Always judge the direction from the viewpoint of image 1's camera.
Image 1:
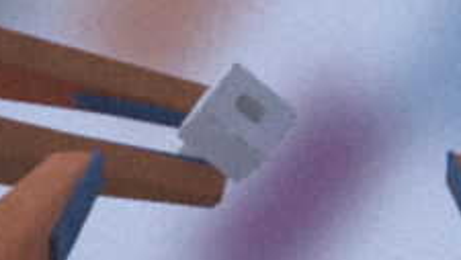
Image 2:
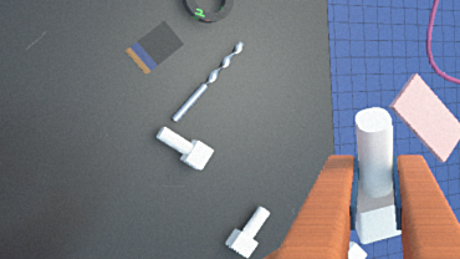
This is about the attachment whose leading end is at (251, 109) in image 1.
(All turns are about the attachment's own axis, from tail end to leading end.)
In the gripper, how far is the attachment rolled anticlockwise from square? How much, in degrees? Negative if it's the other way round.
-18
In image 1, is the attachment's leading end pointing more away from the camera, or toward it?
Toward
